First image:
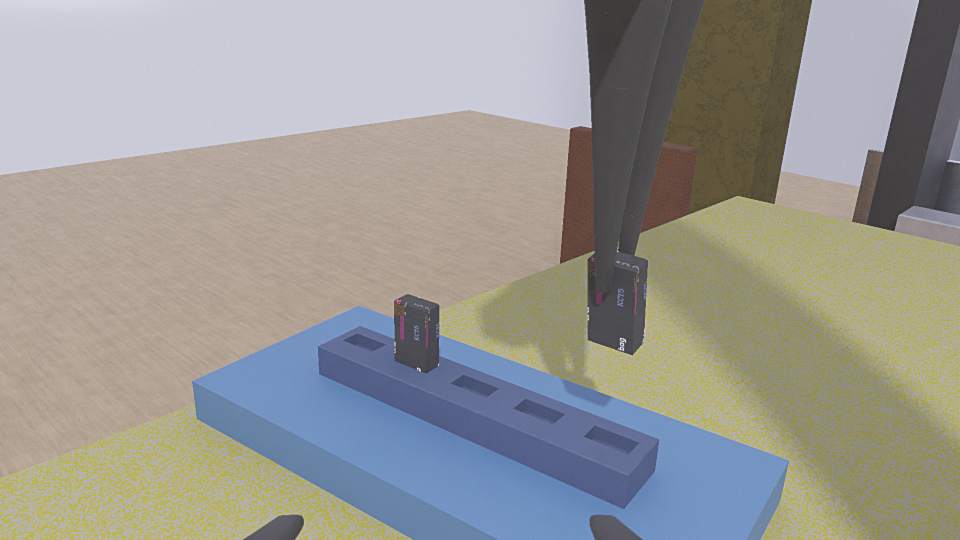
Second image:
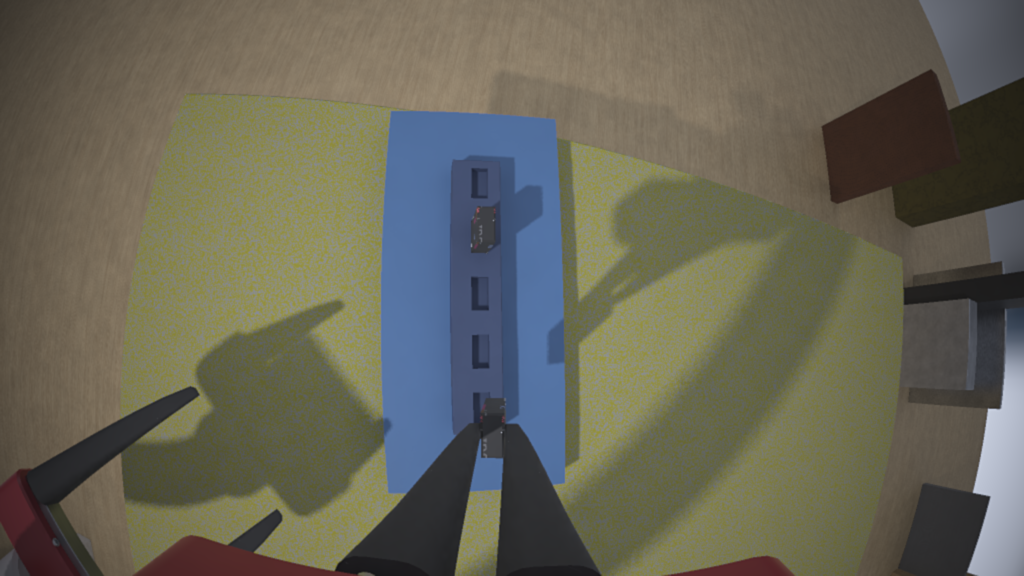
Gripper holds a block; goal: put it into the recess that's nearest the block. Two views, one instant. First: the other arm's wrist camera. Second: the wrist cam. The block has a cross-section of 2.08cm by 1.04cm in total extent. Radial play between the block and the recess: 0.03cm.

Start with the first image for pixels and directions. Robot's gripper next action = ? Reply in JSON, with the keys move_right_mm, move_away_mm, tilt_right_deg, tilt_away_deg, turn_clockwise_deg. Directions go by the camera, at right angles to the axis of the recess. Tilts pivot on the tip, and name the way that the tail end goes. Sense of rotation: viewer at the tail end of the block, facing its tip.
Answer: {"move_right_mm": 2.8, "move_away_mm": -3.6, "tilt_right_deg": 4, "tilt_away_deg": 10, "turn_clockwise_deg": -1}
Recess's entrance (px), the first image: x=611, y=439
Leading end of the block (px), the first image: x=615, y=343
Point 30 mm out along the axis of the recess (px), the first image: x=618, y=379
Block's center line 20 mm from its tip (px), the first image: x=616, y=303
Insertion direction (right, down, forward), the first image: [-0.03, 0.93, 0.37]
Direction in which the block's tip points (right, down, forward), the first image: [0.07, 0.86, 0.51]
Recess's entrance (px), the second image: x=481, y=409
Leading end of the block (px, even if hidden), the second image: x=495, y=416
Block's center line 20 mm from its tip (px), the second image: x=494, y=425
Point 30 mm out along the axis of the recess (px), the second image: x=488, y=418
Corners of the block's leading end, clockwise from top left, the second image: x=487, y=399, x=503, y=399, x=503, y=433, x=488, y=433
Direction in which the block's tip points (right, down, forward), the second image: [0.00, 0.09, 1.00]
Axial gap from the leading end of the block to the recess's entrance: 44.9 mm
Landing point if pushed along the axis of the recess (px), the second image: x=485, y=402
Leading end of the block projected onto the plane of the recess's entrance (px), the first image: x=605, y=434
